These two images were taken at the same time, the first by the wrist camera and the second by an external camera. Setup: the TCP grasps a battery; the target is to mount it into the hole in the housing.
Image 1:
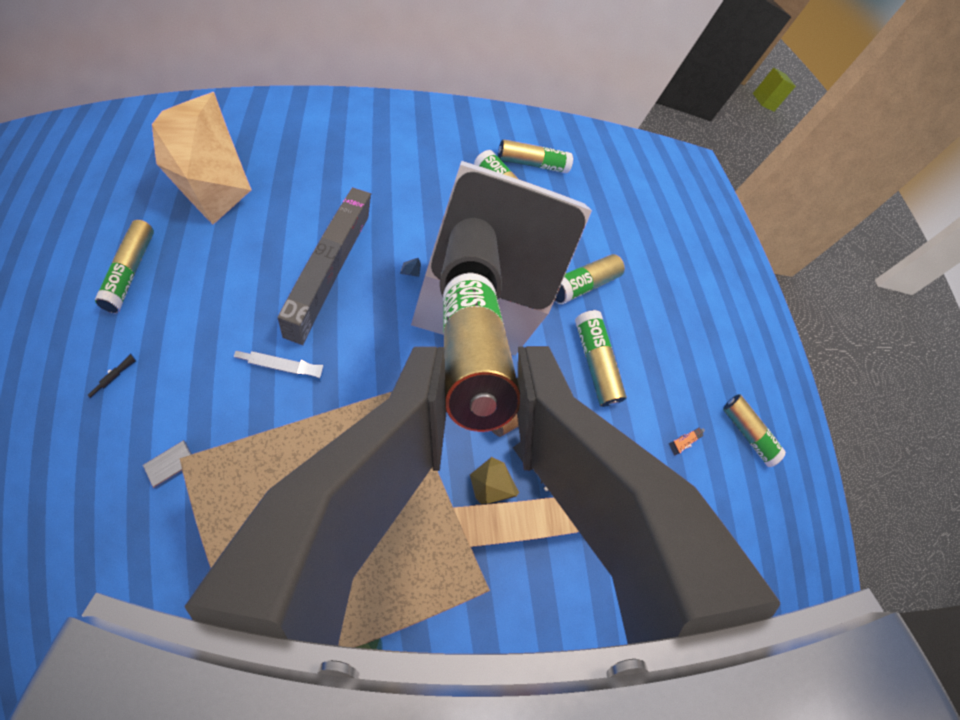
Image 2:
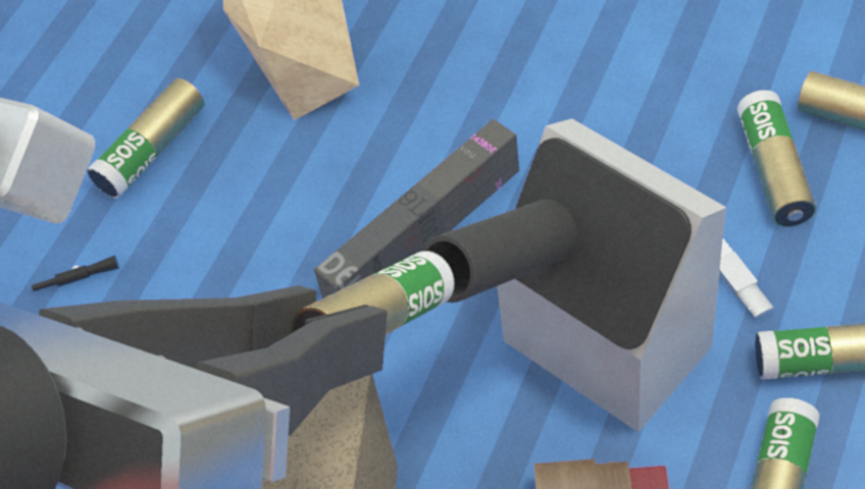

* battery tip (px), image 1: [469, 297]
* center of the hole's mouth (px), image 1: [470, 285]
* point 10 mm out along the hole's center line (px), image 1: [470, 294]
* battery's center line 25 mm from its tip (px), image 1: [473, 326]
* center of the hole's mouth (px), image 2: [446, 269]
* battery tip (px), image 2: [430, 278]
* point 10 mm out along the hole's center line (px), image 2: [430, 275]
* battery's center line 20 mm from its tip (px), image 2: [400, 294]
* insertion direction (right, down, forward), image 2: [0.59, -0.21, 0.78]
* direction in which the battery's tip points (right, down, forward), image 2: [0.53, -0.26, 0.81]
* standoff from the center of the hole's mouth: 0.010 m
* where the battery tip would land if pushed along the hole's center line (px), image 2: [445, 272]
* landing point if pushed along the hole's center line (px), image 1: [470, 288]
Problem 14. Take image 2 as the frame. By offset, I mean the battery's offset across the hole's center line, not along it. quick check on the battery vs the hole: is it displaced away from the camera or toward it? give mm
away from the camera, 1 mm
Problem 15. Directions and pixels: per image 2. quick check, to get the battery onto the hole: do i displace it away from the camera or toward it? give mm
toward the camera, 1 mm
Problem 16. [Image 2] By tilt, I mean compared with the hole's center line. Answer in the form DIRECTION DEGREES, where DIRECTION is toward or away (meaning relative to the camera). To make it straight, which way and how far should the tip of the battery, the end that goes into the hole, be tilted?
toward 3
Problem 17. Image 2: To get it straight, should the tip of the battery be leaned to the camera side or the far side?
Lean it 3° to the camera side.
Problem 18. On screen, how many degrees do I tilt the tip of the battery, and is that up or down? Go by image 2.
4°, down
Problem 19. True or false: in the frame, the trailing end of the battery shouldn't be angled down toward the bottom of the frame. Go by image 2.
True
